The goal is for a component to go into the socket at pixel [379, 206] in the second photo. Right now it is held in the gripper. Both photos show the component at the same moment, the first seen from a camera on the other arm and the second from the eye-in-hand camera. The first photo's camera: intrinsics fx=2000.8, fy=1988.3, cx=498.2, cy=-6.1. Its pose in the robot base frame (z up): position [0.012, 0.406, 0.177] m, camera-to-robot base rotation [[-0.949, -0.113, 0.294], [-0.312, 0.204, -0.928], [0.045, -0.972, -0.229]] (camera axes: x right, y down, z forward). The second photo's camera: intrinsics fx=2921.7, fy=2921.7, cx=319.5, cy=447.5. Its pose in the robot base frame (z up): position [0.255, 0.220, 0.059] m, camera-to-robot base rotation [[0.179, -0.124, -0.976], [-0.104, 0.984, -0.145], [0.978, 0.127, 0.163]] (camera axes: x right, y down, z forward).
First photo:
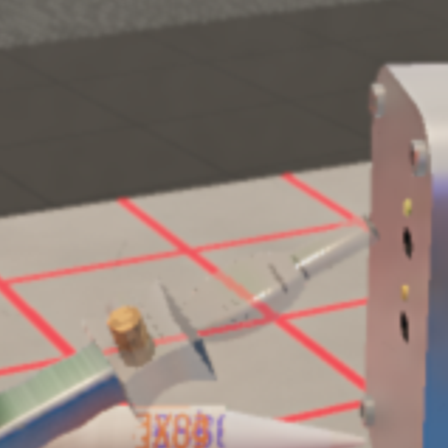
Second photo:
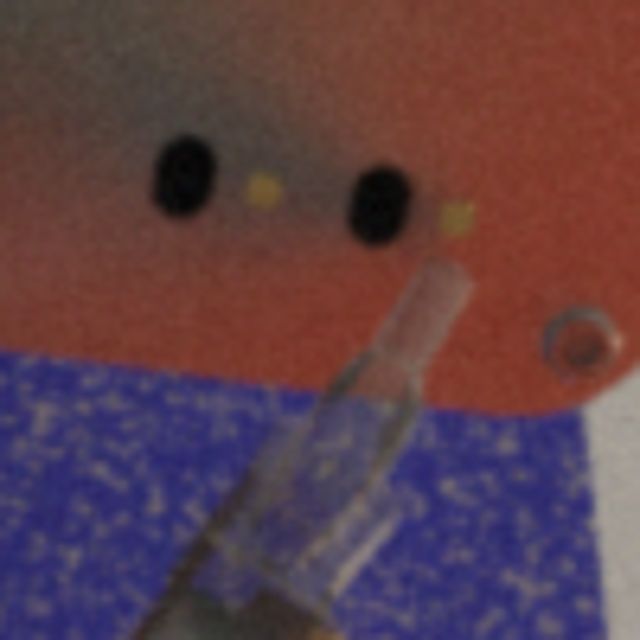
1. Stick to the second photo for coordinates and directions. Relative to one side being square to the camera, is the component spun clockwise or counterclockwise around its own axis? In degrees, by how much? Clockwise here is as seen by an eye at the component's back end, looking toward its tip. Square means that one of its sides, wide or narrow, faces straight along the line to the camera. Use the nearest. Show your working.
Across its tip, its midline runs from (417, 274) to (459, 304)
Square to the camera, that would run from (416, 276) to (460, 303)
So it's rolled about 4° clockwise
Final answer: 4 degrees clockwise
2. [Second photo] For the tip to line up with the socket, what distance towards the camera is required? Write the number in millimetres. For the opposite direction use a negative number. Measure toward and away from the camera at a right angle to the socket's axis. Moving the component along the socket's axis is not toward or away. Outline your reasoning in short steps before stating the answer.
The second photo: tip at (438, 289), socket at (379, 206)
The first photo: tip at (370, 226), socket at (407, 242)
Let g be the gap along the axis, d the offset away from the second photo's camera, and s the offset to the right in the second photo
s ≈ 1.7 mm
In the second photo it looks 5.5 mm out along the axis: 0.37 g + 0.93 d - 0.01 s = 5.5
In the first photo it looks 4.5 mm out along the axis: 0.98 g - 0.21 d + 0.03 s = 4.5
Solving: g = 5.4 mm, d = 3.8 mm
Final answer: 3.8
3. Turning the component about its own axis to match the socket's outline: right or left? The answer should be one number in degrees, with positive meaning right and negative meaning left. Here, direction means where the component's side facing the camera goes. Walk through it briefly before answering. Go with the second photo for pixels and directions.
Across its tip, its midline runs from (417, 274) to (459, 304)
Matched to the socket, that would run from (414, 281) to (463, 297)
So it's rolled about 20° right
Final answer: -20
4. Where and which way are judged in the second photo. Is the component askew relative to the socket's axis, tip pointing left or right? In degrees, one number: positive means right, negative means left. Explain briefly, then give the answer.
Tip at (438, 289)
30 mm back along its center line: (255, 589)
If it were straight, that would be at (521, 531)
The difference has a component of 273.2 px left
At about 20.83 px/mm, that's 273.2 / 20.83 = 13.1 mm
Its back end leans asin(13.1 / 30) = 26° that way, so its tip points right
Final answer: 26
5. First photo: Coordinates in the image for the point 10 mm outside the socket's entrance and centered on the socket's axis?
(329, 246)
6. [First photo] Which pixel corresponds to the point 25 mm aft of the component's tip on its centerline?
(192, 325)
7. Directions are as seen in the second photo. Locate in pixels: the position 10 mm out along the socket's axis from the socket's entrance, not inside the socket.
(399, 271)
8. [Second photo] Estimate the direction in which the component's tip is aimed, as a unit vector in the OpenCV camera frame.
[0.33, -0.53, 0.78]
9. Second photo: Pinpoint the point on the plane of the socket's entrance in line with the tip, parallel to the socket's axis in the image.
(426, 254)
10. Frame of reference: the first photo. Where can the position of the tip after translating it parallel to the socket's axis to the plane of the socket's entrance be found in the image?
(413, 224)
